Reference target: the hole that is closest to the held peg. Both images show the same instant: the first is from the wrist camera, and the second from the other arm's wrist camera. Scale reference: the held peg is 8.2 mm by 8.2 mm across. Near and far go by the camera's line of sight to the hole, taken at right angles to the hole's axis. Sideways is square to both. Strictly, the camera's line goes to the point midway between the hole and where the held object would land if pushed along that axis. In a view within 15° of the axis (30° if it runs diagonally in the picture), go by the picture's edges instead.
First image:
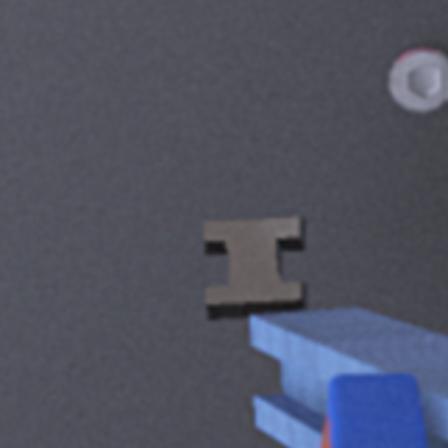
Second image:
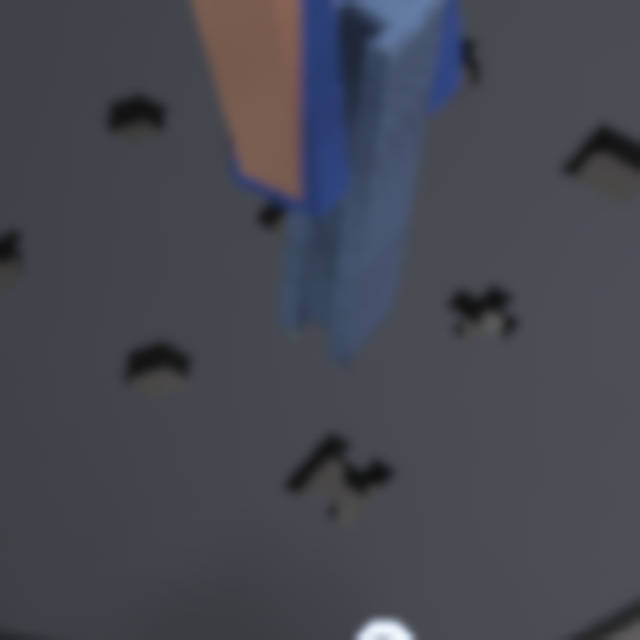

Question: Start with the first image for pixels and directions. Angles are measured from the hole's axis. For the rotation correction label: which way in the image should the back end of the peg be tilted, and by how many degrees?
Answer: Left, 10.5°

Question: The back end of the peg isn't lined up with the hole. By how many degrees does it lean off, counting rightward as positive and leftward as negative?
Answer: +10.5°

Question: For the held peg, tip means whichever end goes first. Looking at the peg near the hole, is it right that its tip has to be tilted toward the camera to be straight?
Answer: Yes

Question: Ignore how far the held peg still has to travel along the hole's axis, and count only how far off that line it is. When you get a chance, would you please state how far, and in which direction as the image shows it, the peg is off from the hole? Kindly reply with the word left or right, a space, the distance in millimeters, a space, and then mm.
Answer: right 0.8 mm

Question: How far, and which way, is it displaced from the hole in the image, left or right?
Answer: 0.8 mm right

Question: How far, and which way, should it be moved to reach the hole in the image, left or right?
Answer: 0.8 mm left
